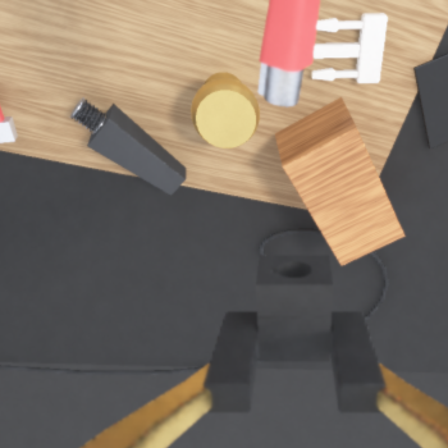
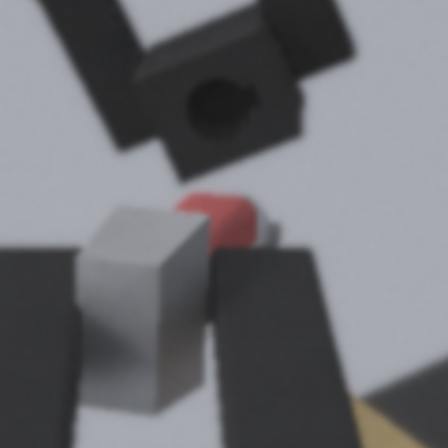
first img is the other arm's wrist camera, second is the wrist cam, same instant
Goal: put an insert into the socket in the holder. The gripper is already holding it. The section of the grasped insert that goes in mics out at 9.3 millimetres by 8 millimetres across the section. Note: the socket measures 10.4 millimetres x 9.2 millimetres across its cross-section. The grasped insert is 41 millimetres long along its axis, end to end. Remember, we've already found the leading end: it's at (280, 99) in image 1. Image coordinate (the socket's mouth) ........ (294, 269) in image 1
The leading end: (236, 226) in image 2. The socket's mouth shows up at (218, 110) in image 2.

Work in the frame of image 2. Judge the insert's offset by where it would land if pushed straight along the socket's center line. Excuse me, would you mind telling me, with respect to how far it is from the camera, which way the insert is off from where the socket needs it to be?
Too far from the camera
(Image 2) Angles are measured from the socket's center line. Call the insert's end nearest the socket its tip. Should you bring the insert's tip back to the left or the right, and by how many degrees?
The left, 13°
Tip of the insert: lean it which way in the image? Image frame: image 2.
Left
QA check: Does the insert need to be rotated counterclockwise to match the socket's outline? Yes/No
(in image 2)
Yes
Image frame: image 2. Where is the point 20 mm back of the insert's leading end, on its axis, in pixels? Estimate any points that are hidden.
(184, 274)
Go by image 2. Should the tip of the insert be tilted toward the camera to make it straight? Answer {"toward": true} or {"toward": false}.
{"toward": true}
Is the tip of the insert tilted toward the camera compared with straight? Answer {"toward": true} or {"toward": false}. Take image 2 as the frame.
{"toward": false}
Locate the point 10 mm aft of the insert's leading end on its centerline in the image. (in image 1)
(287, 52)
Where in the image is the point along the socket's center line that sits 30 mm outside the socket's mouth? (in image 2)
(203, 176)
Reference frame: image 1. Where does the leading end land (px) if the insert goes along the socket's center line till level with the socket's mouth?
(282, 262)
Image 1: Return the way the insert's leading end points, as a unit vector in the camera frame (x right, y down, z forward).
[-0.16, 0.74, 0.65]
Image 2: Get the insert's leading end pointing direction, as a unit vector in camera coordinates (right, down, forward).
[0.28, -0.24, 0.93]
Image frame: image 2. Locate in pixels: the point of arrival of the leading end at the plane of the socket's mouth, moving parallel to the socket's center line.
(250, 127)
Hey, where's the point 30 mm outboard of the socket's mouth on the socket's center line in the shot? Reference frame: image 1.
(294, 152)
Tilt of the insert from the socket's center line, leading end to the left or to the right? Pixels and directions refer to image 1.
Left
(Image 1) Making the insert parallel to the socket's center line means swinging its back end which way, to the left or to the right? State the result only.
Left
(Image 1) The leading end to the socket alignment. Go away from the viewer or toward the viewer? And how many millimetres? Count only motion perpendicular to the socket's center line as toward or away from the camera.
4 mm toward
